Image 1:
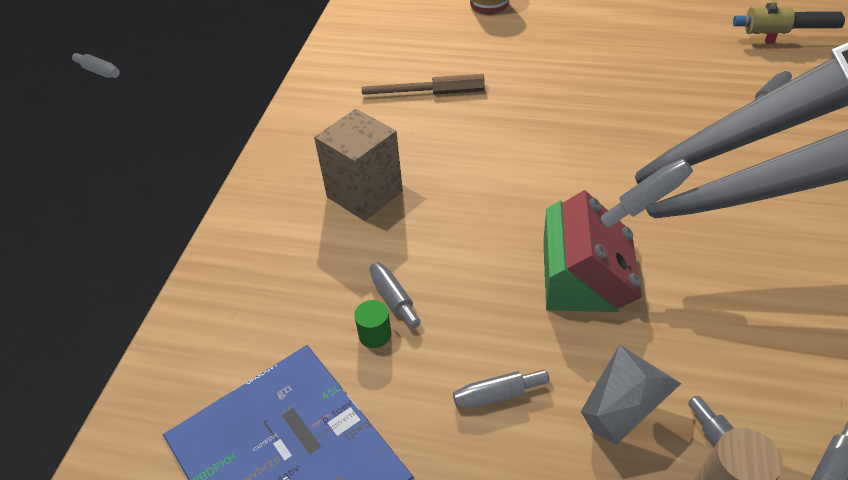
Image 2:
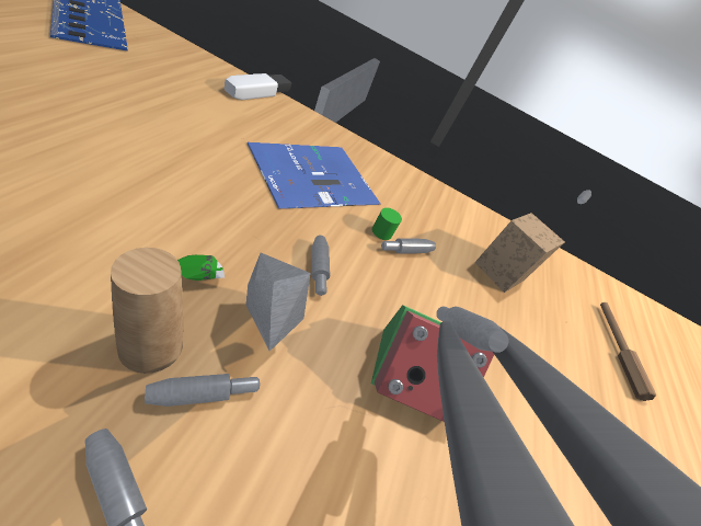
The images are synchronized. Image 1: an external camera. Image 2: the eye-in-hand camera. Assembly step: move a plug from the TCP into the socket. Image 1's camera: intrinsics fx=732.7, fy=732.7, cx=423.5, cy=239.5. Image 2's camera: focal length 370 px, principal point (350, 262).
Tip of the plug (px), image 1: (603, 222)
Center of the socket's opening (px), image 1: (621, 261)
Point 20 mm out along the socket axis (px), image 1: (663, 239)
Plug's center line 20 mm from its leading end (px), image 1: (646, 193)
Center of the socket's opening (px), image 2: (416, 375)
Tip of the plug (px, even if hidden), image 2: (442, 313)
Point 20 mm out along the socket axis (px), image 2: (428, 393)
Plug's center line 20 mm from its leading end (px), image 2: (467, 325)
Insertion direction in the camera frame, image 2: [-0.05, -0.03, 1.00]
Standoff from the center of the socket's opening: 10.8 mm
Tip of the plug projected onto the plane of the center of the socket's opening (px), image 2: (434, 308)
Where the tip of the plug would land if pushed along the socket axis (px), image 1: (581, 234)

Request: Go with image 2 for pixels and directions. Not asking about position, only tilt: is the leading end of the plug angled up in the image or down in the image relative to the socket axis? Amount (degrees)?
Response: Up, 3 deg

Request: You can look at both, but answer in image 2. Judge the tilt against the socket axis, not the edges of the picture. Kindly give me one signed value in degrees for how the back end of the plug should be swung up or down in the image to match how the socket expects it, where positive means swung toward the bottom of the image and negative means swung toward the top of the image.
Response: -3°

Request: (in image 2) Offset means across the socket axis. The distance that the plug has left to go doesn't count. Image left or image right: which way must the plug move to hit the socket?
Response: Image left

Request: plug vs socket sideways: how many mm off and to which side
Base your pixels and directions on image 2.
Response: 7.4 mm, right

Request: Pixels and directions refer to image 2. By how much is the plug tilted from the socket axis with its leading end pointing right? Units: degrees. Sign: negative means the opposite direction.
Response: -7

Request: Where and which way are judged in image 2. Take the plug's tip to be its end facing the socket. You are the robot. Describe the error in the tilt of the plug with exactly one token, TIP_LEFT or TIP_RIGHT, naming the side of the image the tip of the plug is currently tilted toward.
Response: TIP_LEFT

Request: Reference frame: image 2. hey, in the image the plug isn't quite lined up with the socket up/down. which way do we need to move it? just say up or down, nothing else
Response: down

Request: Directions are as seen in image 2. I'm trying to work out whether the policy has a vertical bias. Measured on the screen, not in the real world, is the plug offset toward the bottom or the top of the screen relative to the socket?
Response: Top
